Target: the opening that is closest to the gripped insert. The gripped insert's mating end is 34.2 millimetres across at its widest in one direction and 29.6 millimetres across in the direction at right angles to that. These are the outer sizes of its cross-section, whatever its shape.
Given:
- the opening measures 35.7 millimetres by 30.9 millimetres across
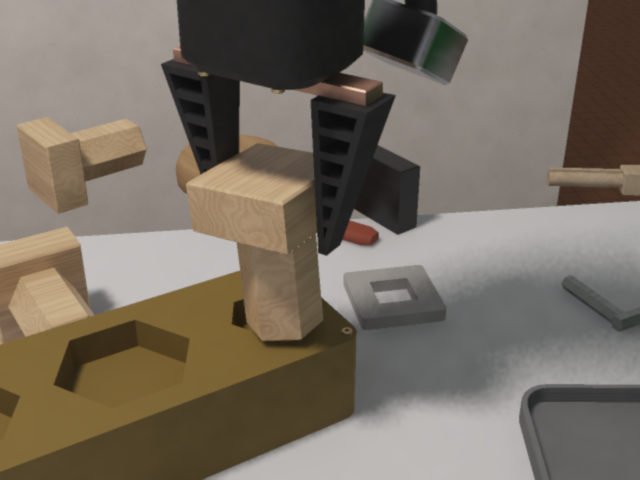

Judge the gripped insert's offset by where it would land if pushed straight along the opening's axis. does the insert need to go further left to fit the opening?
yes
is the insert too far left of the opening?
no
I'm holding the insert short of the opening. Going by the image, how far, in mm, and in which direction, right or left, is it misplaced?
8.3 mm, right
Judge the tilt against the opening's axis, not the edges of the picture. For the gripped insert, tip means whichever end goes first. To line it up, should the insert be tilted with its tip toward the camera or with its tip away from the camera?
Tilt it 3° with its tip away from the camera.
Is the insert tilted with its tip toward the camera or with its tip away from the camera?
It's tilted 3° with its tip toward the camera.
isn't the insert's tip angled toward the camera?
yes
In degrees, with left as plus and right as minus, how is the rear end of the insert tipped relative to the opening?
+4°
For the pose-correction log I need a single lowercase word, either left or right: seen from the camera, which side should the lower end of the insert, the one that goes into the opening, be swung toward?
left
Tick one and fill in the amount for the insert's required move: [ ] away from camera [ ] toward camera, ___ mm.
Away from camera, 13.6 mm
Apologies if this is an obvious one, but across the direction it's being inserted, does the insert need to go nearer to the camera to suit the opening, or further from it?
further
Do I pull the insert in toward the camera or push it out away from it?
Push it out away from the camera, 13.6 mm.
